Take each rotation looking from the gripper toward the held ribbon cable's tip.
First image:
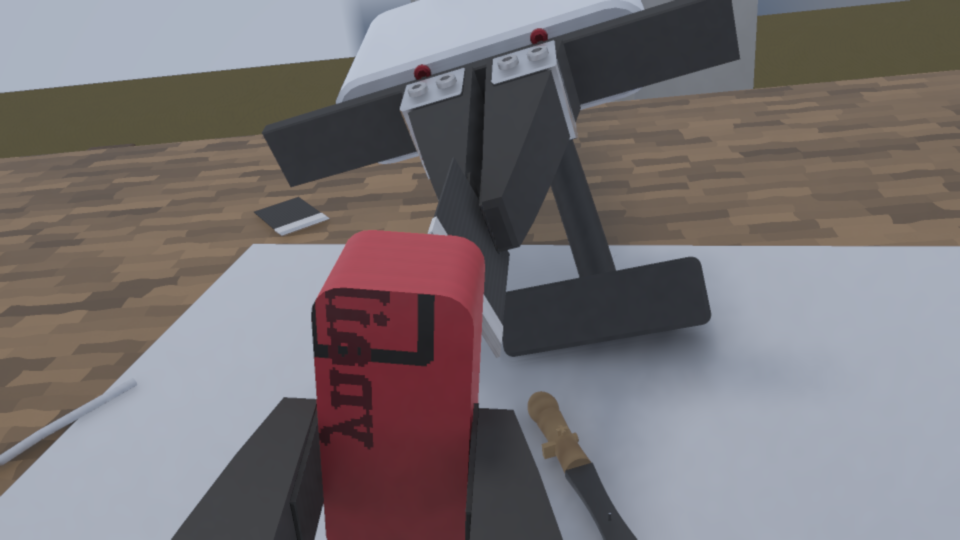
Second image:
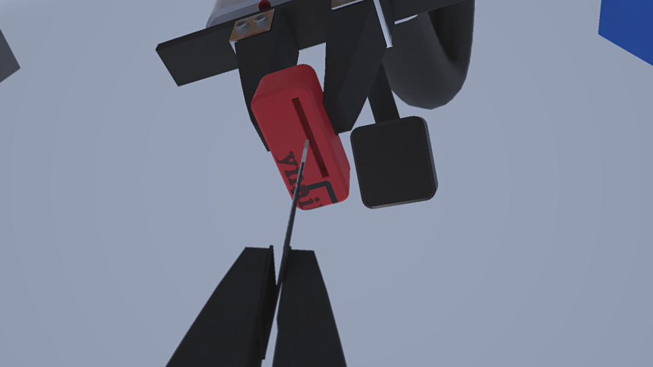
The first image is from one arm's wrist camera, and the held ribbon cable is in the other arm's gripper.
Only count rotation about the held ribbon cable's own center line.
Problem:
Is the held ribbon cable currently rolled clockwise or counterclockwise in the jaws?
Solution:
clockwise
